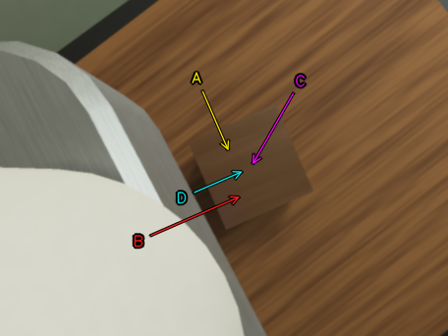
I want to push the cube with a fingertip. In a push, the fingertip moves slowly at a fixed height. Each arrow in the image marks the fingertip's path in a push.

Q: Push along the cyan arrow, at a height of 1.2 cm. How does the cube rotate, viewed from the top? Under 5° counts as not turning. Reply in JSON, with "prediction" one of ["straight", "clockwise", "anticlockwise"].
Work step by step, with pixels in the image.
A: The push goes from (194, 192) to (241, 172).
In the image, it goes mostly right.
The center of mass is at (250, 167).
The push's line passes through the center of mass.
Pushing right, through the center of mass, slides it with almost no turn.
Answer: {"prediction": "straight"}
